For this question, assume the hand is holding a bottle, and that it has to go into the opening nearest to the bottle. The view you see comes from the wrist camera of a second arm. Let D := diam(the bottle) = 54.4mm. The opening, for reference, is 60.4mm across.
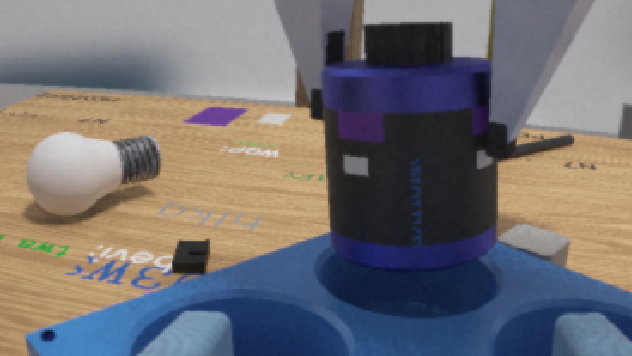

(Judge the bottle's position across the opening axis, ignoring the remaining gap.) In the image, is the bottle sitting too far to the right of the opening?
Yes
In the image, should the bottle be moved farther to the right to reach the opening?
No
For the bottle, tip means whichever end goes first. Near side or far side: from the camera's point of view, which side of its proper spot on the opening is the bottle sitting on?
Near side
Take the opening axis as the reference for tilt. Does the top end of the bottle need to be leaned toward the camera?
Yes
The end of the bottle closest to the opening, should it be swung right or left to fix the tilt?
It should be swung left.
